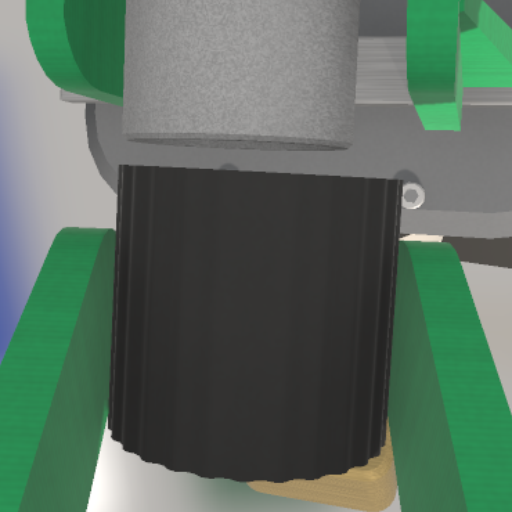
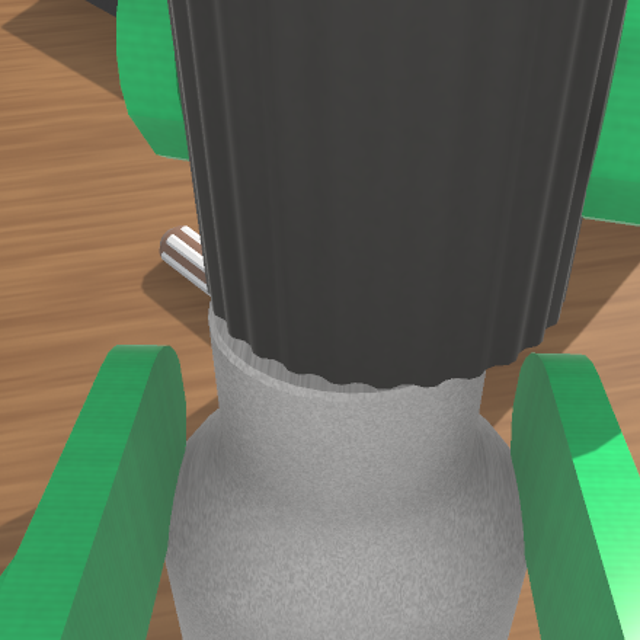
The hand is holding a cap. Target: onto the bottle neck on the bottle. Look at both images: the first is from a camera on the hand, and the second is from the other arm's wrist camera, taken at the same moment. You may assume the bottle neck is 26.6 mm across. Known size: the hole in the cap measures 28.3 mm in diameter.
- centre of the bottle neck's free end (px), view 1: (237, 145)
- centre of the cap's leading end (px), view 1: (260, 172)
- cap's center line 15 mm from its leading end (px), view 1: (253, 301)
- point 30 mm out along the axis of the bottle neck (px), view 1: (227, 397)
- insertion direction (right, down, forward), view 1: [0.04, -1.00, -0.07]
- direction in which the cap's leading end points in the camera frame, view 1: [0.05, -1.00, -0.07]
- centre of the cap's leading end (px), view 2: (384, 271)
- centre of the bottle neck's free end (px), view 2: (351, 301)
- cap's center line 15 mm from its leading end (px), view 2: (390, 112)
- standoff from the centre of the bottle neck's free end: 3.1 mm
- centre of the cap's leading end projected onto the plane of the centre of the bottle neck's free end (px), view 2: (383, 299)
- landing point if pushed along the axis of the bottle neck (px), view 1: (261, 145)

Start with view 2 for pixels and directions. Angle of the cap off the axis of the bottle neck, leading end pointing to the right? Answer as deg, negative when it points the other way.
1

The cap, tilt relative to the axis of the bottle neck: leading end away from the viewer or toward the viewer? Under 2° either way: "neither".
neither

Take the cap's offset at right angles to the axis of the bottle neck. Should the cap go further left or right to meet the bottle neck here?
left

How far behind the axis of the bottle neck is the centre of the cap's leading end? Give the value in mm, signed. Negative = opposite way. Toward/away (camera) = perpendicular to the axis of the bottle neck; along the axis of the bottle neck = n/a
0.5

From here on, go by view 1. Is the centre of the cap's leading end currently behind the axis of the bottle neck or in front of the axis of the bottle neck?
in front
